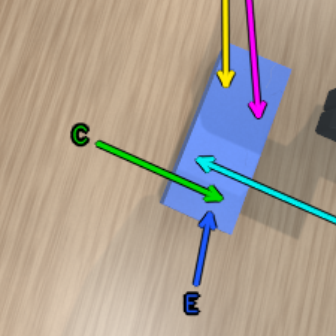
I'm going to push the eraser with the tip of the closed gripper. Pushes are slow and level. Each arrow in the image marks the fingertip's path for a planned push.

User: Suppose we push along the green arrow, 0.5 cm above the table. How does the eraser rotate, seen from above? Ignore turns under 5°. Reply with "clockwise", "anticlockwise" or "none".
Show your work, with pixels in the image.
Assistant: The push goes from [98, 143] to [219, 198].
In the image, it goes mostly right.
The center of mass is at [225, 136].
The push's line passes below the center of mass.
Pushing right, below the center of mass, turns it counterclockwise.
Answer: anticlockwise
